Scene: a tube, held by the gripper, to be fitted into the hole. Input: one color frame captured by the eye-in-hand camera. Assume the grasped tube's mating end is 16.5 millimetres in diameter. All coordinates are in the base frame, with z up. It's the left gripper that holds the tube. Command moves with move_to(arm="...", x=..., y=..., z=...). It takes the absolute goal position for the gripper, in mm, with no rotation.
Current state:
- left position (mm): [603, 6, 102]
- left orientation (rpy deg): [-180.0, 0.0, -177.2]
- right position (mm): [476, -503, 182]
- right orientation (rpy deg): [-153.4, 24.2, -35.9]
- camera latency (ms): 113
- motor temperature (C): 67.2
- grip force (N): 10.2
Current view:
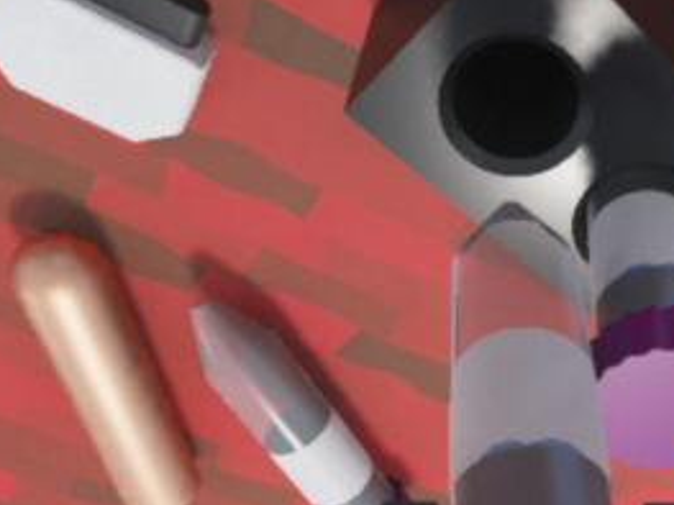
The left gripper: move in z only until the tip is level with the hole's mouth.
move_to(arm="left", x=603, y=6, z=93)
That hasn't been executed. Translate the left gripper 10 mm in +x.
move_to(arm="left", x=613, y=6, z=102)
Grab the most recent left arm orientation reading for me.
[-180.0, 0.0, -177.2]
